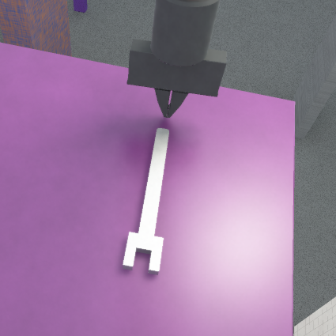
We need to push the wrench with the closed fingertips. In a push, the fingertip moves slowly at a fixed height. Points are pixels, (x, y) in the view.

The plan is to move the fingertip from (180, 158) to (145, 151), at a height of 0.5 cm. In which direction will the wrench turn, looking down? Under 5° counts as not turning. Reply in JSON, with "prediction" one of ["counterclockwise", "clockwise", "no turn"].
{"prediction": "counterclockwise"}
